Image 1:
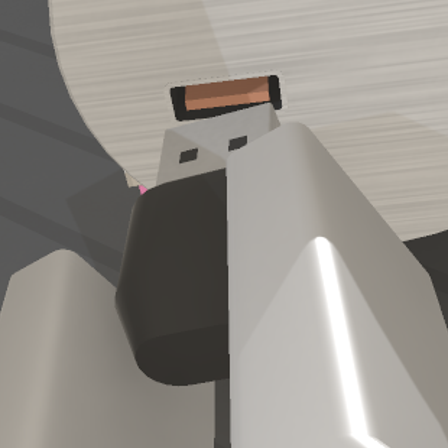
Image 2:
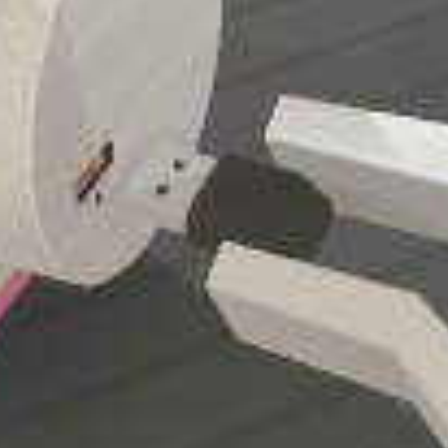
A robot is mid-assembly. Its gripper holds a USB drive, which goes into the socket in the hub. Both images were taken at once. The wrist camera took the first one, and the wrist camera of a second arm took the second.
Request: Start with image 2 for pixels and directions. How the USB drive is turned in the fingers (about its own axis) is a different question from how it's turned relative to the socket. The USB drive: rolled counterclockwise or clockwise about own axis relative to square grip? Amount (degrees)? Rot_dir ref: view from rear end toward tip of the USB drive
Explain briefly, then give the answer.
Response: Across its tip, its midline runs from [121, 205] to [158, 148]
Square in the fingers, that would run from [123, 211] to [156, 143]
So it's rolled about 15° clockwise
Answer: Clockwise, 15 deg
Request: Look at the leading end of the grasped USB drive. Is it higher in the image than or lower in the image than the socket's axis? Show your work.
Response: Tip at [140, 176], socket at [94, 172]
Gap along the axis ≈ 8.0 mm
Pushed straight in, it lands at [93, 164]
Its miss has a component of 7.1 px up in the image
Scale that way ≈ 6.54 px/mm
Offset = 7.1 / 6.54 = 1.1 mm
Answer: Higher
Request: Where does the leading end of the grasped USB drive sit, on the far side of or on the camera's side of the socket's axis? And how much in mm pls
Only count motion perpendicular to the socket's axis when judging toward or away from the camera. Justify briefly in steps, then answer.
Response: Image 2: tip at [140, 176], socket at [94, 172]
Image 1: tip at [224, 130], socket at [226, 98]
Let g be the gap along the axis, d the offset away from image 2's camera, and s the offset downward in image 2
s ≈ -1.1 mm
In image 2 it looks 6.8 mm out along the axis: 0.91 g + 0.41 d = 6.8
In image 1 it looks -0.2 mm across the axis (right is positive): 0.82 d - 0.57 s = -0.2
Solving: g = 7.9 mm, d = -1.0 mm
Answer: Camera's side, 1.0 mm
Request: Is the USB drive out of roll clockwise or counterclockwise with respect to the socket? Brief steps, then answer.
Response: Across its tip, its midline runs from [121, 205] to [158, 148]
Matched to the socket, that would run from [120, 199] to [159, 155]
So it's rolled about 12° counterclockwise
Answer: Counterclockwise
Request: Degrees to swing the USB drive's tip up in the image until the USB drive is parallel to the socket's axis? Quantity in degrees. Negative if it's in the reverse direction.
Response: -3
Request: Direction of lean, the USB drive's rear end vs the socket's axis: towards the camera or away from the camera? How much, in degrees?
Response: Towards, 2 deg
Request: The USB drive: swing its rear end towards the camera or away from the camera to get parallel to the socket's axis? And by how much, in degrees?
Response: Away, 2 deg
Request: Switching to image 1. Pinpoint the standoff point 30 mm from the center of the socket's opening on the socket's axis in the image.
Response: [227, 295]
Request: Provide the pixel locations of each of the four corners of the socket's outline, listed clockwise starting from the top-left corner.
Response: [168, 87], [278, 74], [282, 109], [176, 121]
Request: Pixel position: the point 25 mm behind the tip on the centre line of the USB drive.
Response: [207, 311]
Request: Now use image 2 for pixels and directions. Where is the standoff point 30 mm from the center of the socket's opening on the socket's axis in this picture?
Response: [274, 220]
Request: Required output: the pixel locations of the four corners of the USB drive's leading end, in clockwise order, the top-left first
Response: [156, 139], [161, 158], [123, 214], [118, 195]
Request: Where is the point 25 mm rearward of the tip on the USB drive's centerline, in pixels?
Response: [287, 224]
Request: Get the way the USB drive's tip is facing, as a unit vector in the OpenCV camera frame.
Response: [-0.90, -0.34, 0.29]
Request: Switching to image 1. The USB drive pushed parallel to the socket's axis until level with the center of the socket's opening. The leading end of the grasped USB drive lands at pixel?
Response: [224, 87]
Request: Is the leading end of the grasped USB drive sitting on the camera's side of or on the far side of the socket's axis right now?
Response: Camera's side
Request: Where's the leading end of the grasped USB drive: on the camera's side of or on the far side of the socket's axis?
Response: Camera's side
